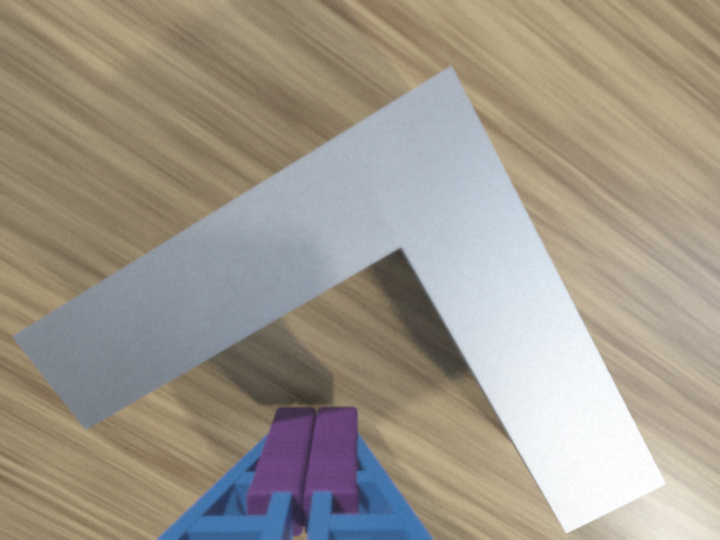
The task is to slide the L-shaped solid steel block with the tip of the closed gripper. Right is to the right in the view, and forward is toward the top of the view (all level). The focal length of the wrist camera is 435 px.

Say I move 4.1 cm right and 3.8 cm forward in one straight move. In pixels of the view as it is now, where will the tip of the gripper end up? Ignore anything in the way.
(479, 279)

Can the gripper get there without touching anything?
No.

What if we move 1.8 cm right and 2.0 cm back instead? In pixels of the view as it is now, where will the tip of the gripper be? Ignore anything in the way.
(383, 489)

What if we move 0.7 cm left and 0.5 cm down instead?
(294, 413)
